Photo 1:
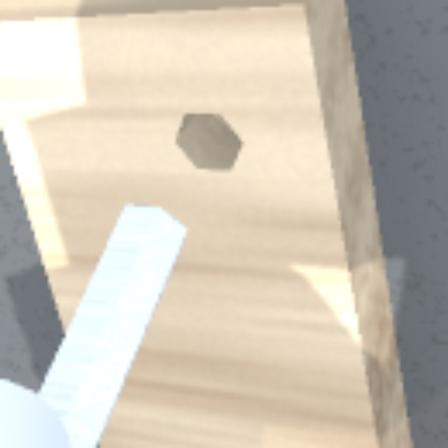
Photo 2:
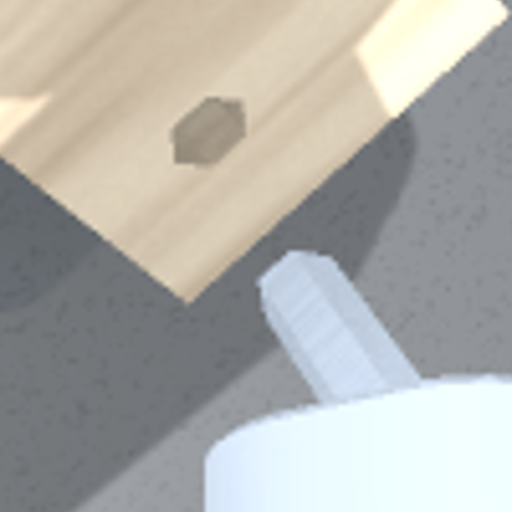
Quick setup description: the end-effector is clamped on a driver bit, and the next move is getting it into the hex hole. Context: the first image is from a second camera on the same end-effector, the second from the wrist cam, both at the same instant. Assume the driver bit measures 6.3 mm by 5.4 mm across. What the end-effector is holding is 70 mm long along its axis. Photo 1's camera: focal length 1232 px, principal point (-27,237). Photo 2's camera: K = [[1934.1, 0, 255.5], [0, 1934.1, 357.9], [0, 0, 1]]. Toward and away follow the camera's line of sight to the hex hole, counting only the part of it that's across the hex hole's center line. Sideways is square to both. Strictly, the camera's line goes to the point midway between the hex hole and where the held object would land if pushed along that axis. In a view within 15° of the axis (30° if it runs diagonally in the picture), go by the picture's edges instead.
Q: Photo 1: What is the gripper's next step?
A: Tilt the driver bit's tail end 12° to the left and 13° toward the viewer, pivoting on its tip. Move the driver bit 0.7 mm to the left and 2.0 mm away from the viewer. Then push it straight in.
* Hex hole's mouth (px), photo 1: (208,142)
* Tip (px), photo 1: (154,223)
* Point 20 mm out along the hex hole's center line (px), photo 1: (113,262)
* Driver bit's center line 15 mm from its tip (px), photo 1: (88,372)
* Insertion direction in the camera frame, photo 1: [0.51, -0.55, 0.66]
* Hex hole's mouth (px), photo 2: (209,132)
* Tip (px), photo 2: (296,284)
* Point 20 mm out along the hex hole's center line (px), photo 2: (342,302)
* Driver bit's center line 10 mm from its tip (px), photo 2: (345,356)
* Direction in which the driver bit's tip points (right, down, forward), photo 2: [-0.31, -0.50, 0.81]
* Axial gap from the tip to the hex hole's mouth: 15.5 mm
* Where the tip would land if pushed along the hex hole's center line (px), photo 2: (197,155)
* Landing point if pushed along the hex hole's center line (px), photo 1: (225,132)
